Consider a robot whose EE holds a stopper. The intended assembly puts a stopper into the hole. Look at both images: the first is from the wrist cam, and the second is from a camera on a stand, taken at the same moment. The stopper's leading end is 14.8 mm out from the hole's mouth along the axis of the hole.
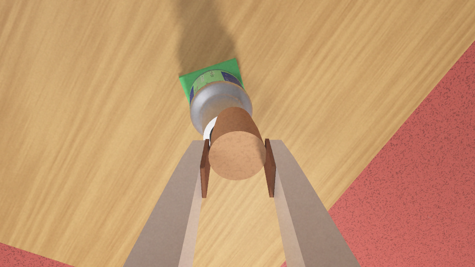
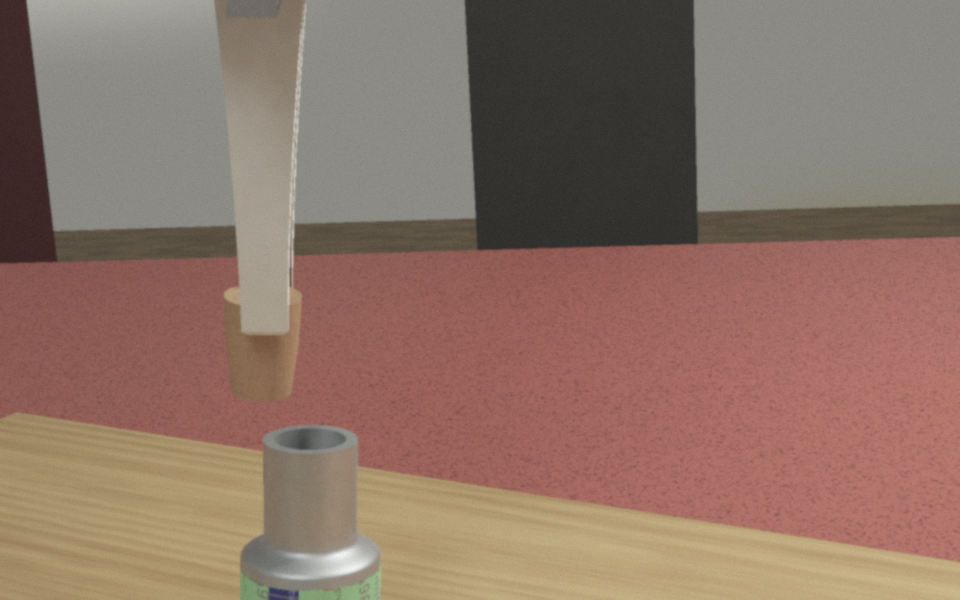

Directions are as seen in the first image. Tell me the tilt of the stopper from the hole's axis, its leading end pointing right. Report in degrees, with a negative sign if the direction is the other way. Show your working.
Leading end at (233, 123)
20 mm back along its center line: (236, 144)
If it were straight, that would be at (240, 142)
The difference has a component of 4.9 px left
At about 2.39 px/mm, that's 4.9 / 2.39 = 2.1 mm
Its rear end leans asin(2.1 / 20) = 6° that way, so its leading end points right
So: 6
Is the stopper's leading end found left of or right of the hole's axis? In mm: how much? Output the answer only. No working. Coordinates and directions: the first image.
right, 4.6 mm
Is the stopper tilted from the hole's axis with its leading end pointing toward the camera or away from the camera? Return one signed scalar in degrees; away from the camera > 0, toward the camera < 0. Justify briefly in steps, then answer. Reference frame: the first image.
Leading end at (233, 123)
20 mm back along its center line: (236, 144)
If it were straight, that would be at (240, 142)
The difference has a component of 0.0 px away from the camera
At about 2.08 px/mm, that's 0.0 / 2.08 = 0.0 mm
Its rear end leans asin(0.0 / 20) = 0° that way
So: 0
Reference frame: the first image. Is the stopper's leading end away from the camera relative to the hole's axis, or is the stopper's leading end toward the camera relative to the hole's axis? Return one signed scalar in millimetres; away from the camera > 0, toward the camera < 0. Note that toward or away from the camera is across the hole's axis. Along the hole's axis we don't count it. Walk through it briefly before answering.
The first image: leading end at (233, 123), hole at (228, 137)
The second image: leading end at (261, 390), hole at (310, 438)
Let g be the gap along the axis, d the offset away from the first image's camera, and s the offset to the right in the first image
s ≈ 4.6 mm
In the first image it looks -5.5 mm out along the axis: 0.46 g + 0.89 d - 0.03 s = -5.5
In the second image it looks 14.4 mm out along the axis: 0.95 g + 0.07 d + 0.29 s = 14.4
Solving: g = 14.8 mm, d = -13.7 mm
So: -13.7
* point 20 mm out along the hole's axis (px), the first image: (234, 155)
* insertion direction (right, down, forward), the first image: [-0.16, -0.43, 0.89]
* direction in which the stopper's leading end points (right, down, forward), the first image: [-0.06, -0.46, 0.88]
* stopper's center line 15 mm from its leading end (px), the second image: (262, 343)
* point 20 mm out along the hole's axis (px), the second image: (310, 374)
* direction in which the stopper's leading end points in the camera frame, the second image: [-0.06, 0.95, 0.31]
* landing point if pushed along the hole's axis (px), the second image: (261, 438)
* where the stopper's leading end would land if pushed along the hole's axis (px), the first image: (229, 112)
